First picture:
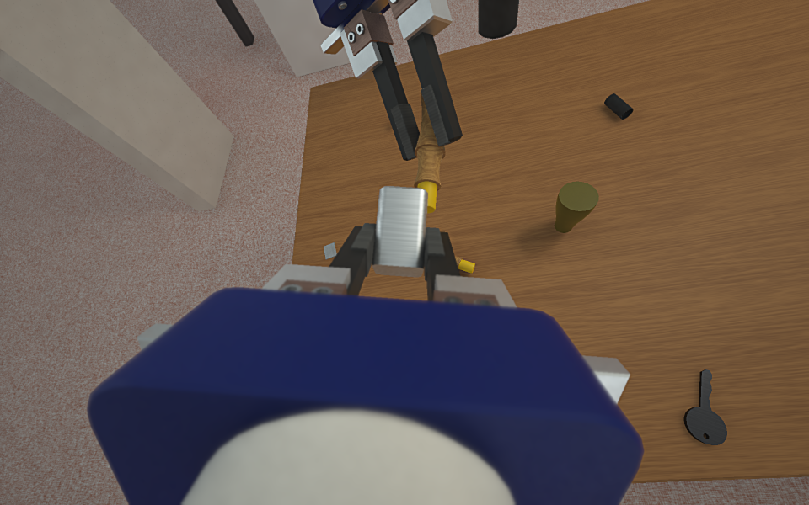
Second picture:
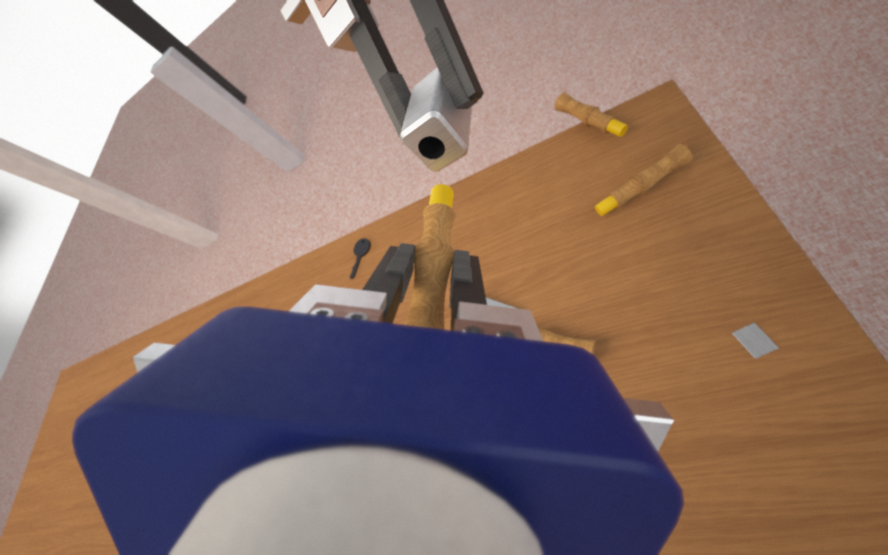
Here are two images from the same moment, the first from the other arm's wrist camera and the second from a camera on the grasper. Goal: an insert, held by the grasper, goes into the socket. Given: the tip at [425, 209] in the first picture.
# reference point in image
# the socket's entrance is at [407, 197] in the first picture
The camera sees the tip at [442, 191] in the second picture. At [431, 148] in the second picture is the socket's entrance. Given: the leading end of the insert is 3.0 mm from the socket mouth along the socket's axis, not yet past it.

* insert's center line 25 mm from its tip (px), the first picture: [428, 172]
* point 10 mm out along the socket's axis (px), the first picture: [408, 180]
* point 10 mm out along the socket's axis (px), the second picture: [429, 162]
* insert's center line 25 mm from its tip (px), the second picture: [437, 230]
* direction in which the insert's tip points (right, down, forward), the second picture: [0.09, -0.87, 0.49]
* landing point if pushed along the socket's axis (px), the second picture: [443, 187]
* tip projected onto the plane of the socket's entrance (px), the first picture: [425, 214]
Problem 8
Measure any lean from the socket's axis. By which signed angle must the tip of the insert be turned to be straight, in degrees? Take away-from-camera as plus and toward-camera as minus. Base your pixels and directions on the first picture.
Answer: +2°
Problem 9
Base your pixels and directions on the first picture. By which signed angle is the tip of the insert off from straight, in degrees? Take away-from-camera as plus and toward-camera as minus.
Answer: -2°
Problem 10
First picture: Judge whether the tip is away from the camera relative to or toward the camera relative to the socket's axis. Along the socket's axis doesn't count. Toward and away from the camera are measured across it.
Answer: away
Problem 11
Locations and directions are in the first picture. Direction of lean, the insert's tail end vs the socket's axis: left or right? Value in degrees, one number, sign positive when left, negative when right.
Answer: -1
